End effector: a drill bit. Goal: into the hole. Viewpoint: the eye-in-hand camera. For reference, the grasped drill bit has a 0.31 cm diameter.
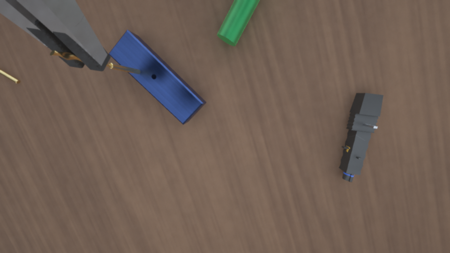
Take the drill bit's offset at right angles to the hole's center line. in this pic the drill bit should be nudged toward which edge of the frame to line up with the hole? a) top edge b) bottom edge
b
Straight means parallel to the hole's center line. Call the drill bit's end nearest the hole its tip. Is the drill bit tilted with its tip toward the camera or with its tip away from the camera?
It's tilted 10° with its tip toward the camera.
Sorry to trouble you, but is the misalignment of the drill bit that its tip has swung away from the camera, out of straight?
No
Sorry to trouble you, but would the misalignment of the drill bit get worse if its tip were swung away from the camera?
No
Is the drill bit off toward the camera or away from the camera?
away from the camera
